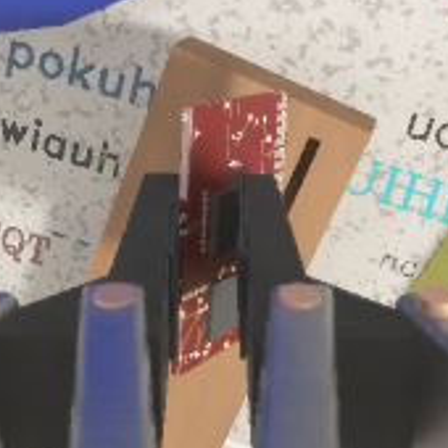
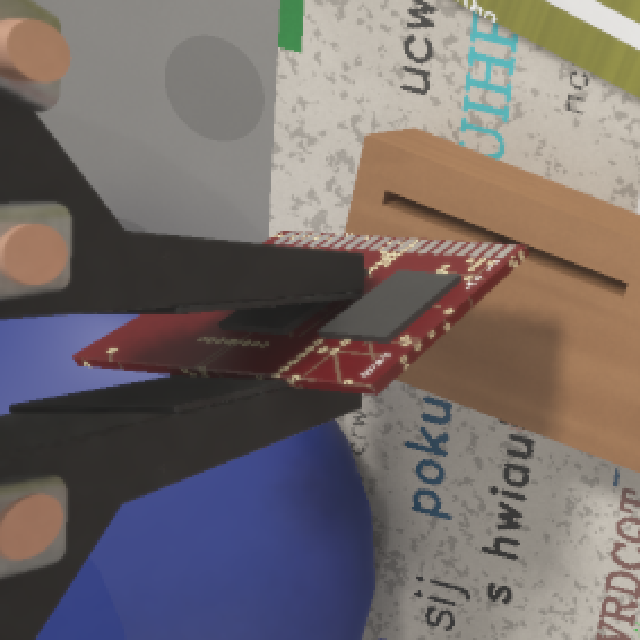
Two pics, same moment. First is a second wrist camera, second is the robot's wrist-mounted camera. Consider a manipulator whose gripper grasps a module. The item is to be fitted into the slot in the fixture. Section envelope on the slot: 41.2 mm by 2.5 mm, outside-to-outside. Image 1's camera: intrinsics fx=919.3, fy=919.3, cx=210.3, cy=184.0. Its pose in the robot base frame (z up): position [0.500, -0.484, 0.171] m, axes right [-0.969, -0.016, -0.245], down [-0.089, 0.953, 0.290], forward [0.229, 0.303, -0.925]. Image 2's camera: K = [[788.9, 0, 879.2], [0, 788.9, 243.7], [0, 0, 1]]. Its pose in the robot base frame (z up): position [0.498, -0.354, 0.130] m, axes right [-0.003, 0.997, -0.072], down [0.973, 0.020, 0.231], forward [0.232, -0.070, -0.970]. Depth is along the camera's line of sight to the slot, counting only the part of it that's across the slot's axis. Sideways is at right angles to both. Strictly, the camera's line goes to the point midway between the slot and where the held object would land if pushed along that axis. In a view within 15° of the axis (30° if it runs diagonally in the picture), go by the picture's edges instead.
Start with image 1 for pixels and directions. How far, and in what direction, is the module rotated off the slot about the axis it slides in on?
20.9 degrees counterclockwise
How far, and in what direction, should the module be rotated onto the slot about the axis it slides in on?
20.9 degrees clockwise
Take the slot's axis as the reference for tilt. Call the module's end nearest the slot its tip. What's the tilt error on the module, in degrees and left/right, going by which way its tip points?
17.6° right
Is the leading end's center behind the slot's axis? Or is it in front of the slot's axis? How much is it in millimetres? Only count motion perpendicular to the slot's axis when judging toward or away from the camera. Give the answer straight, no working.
In front, 10 mm
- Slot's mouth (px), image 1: (271, 235)
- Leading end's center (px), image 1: (277, 207)
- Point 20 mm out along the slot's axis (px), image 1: (249, 276)
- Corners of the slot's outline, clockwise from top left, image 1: (308, 135), (321, 141), (236, 327), (225, 321)
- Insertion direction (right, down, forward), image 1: [0.24, -0.29, 0.93]
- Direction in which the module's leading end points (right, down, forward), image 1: [0.51, -0.15, 0.85]
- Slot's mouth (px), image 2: (505, 243)
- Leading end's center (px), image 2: (404, 241)
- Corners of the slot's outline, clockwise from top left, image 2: (385, 190), (628, 283), (623, 297), (382, 204)
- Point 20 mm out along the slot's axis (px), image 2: (426, 278)
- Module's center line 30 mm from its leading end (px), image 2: (225, 370)
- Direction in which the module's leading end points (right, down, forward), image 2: [0.17, -0.50, 0.85]
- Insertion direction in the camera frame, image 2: [0.07, -0.23, 0.97]
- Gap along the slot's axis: 10 mm
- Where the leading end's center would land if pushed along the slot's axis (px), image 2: (447, 226)
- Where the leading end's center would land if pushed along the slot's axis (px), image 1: (287, 189)
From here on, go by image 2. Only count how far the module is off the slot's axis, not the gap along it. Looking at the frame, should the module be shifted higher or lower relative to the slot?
Lower
